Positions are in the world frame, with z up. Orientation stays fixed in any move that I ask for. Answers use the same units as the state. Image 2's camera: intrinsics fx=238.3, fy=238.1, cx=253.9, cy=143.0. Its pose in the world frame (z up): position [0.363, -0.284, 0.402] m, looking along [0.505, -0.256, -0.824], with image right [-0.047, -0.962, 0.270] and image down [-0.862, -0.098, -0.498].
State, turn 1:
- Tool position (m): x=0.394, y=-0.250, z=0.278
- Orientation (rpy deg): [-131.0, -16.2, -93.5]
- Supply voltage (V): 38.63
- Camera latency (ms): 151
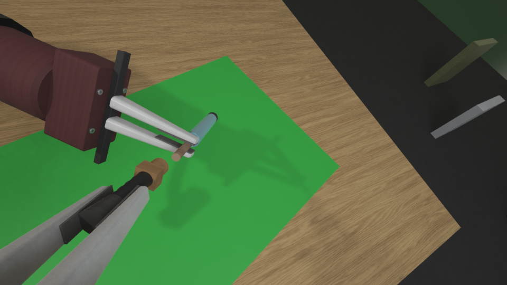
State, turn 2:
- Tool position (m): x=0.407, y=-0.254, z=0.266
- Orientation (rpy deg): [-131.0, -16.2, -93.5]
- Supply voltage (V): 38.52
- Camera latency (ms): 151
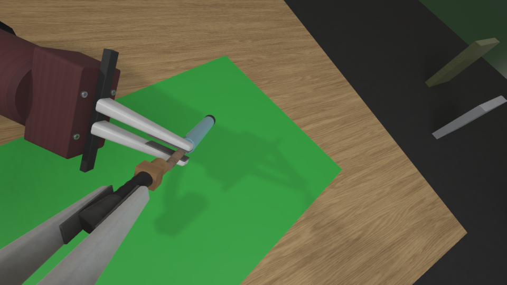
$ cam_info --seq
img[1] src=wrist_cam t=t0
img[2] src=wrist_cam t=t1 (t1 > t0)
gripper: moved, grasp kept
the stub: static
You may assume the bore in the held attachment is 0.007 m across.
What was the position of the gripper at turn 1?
x=0.394, y=-0.250, z=0.278
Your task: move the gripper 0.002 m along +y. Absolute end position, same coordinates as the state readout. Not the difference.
x=0.407, y=-0.252, z=0.266
